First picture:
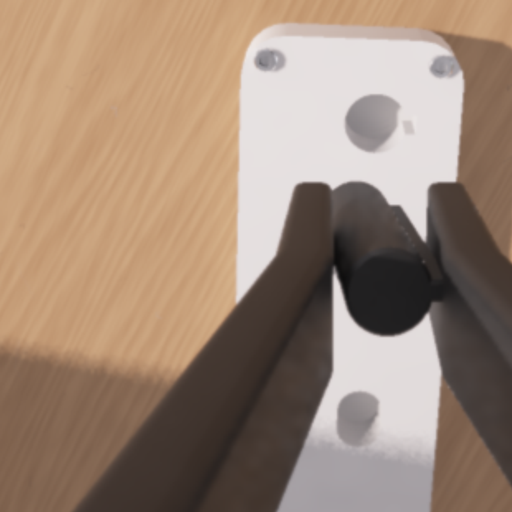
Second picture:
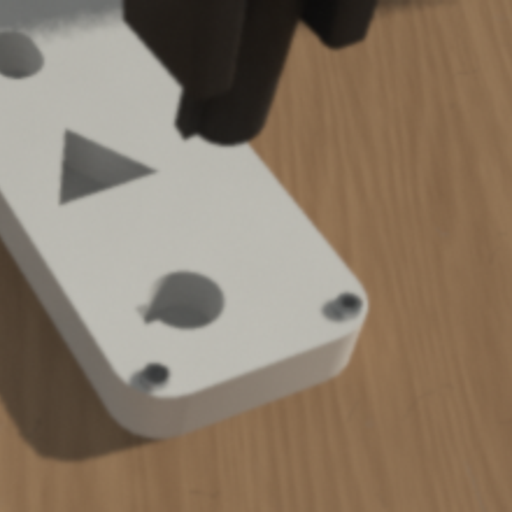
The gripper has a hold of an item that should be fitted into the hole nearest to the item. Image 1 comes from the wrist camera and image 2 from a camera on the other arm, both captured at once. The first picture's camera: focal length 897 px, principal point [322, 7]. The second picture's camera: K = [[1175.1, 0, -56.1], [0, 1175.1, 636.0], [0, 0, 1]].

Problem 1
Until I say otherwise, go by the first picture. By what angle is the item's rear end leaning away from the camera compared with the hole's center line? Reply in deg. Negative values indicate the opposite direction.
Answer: -10.2
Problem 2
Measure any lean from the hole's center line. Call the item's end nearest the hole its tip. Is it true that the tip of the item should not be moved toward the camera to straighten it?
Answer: No
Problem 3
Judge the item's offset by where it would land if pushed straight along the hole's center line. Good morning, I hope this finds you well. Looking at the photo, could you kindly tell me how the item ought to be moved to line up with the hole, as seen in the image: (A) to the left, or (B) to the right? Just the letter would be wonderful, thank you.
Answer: B
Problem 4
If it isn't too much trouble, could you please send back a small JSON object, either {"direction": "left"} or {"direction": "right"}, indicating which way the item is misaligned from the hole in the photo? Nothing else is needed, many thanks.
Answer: {"direction": "left"}
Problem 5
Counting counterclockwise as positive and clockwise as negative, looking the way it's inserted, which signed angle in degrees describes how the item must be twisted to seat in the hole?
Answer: -2.3°
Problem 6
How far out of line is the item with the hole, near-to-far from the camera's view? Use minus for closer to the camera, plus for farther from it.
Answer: +5.2 mm
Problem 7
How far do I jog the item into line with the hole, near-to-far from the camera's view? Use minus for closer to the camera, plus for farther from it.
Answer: -5.2 mm
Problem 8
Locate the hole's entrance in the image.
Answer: [375, 123]
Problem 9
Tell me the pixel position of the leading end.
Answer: [355, 213]
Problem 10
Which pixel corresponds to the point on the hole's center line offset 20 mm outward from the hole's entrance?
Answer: [381, 157]
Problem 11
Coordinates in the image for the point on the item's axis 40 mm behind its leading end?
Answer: [386, 285]
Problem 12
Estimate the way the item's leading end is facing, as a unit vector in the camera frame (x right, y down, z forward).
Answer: [-0.08, -0.04, 1.00]
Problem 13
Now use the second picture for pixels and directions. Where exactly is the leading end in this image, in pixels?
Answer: [225, 114]
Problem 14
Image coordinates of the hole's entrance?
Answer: [185, 299]
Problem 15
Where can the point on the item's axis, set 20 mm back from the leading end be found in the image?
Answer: [252, 18]
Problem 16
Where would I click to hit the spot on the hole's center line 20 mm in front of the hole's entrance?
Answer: [201, 215]
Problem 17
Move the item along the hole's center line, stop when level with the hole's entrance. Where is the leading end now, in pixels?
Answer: [196, 268]
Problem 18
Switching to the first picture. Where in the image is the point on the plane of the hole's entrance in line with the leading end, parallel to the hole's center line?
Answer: [350, 148]
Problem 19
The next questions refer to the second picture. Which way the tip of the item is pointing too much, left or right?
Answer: It points too much to the left.
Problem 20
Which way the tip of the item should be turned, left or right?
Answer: It should be turned to the right.
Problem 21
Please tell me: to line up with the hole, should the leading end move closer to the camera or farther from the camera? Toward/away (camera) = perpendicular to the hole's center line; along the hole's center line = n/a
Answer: Closer
